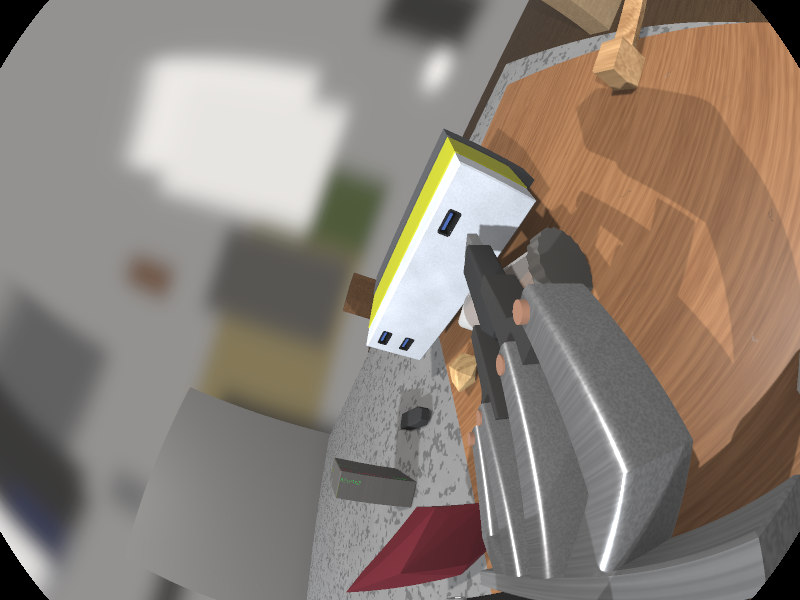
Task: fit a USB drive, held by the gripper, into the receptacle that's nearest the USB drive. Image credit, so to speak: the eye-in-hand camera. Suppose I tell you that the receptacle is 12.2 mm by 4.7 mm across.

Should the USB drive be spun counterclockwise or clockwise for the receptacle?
Clockwise

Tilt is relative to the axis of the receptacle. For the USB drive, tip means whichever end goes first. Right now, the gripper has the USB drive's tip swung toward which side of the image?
Left

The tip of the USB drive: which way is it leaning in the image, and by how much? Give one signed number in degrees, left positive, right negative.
5°

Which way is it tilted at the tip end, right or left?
left

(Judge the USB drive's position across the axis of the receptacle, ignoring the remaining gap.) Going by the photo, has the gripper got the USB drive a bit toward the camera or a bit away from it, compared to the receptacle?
A bit away from the camera, 7 mm.

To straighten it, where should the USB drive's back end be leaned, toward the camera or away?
It should be leaned away from the camera.

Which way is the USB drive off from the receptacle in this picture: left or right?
right
